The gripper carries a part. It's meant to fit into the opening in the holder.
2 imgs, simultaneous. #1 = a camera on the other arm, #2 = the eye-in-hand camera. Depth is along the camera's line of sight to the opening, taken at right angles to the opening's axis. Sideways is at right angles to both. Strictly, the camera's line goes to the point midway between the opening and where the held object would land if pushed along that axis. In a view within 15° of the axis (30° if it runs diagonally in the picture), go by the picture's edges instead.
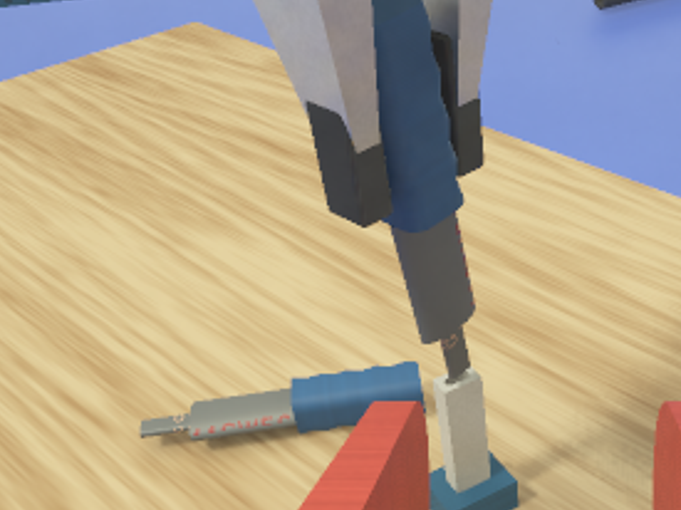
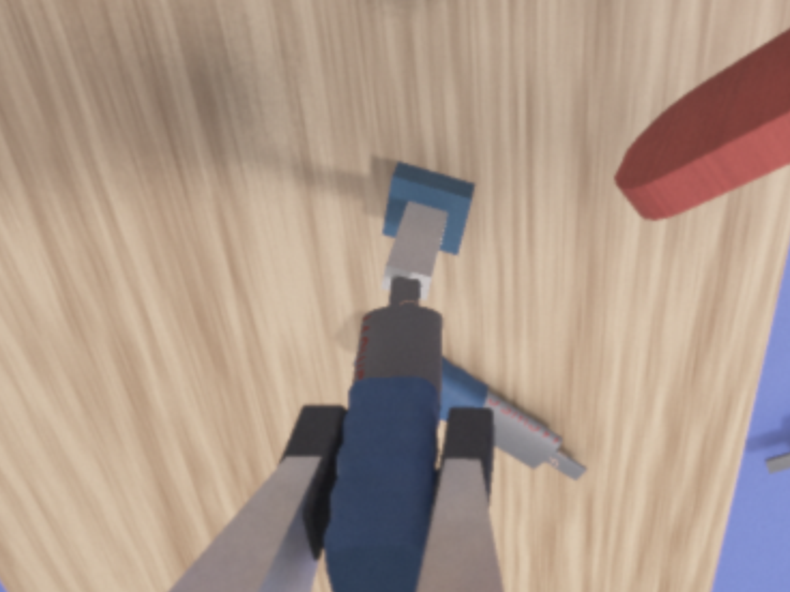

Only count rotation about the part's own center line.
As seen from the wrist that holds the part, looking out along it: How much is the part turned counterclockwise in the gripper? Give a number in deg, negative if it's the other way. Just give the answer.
0
